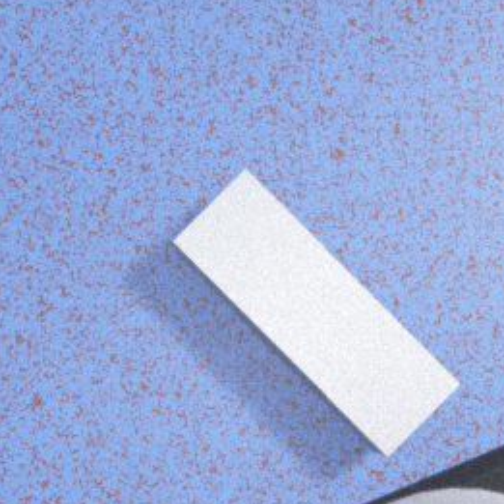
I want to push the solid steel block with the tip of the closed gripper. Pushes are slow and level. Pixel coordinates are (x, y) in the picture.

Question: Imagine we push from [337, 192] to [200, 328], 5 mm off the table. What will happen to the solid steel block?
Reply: It slides, and turns counterclockwise by about 55° (seen from above).
